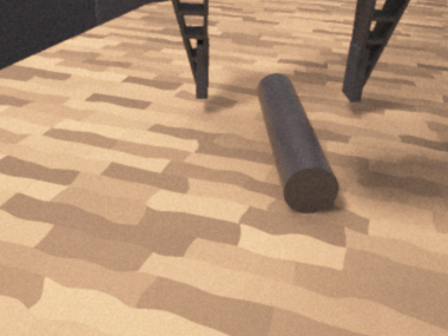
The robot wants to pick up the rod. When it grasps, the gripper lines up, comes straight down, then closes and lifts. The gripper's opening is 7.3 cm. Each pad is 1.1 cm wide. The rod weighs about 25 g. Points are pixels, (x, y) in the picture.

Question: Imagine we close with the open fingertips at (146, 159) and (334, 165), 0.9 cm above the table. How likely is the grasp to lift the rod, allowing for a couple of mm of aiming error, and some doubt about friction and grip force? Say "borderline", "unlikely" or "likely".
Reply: borderline
